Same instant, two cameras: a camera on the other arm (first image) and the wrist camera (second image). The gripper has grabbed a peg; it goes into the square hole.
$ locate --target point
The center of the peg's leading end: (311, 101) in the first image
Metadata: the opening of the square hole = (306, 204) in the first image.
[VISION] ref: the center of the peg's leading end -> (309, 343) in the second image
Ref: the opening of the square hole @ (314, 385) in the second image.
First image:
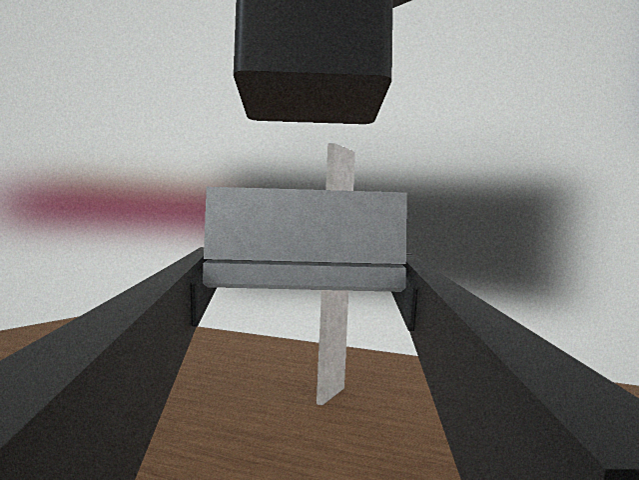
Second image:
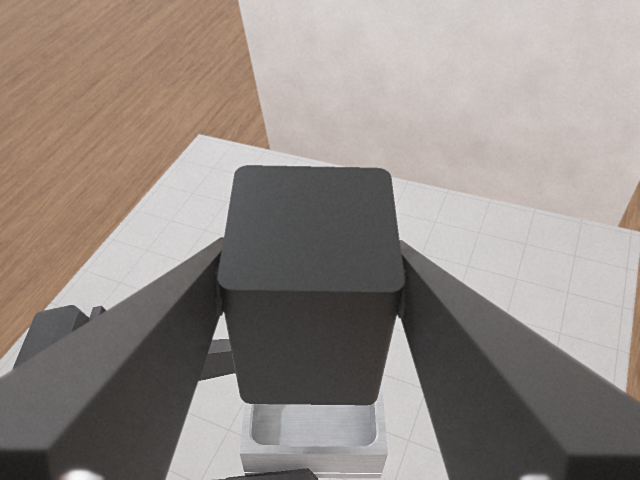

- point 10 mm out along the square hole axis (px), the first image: (307, 170)
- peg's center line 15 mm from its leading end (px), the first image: (313, 50)
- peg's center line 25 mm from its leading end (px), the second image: (310, 296)
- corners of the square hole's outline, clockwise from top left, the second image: (259, 334), (370, 335), (377, 444), (250, 443)
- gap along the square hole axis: 29.7 mm
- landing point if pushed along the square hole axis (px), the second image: (309, 387)
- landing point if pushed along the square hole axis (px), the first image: (309, 203)
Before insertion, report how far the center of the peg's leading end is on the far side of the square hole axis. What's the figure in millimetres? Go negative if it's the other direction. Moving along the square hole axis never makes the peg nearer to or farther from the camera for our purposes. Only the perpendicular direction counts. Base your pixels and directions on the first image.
-1.8
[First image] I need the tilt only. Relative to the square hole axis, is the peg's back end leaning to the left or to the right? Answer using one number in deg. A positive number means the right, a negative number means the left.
0
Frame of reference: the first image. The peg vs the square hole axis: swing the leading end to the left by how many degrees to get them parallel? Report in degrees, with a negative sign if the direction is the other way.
0
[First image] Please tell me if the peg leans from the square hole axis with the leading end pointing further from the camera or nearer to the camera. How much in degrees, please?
0°
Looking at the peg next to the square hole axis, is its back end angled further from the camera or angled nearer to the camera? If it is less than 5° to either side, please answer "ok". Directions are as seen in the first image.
ok
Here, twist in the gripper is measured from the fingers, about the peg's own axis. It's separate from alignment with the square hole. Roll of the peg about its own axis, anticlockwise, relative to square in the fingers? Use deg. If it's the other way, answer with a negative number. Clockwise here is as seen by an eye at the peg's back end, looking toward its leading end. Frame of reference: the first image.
0
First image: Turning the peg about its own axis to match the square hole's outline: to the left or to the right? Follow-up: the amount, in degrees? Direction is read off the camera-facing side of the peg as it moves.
0°
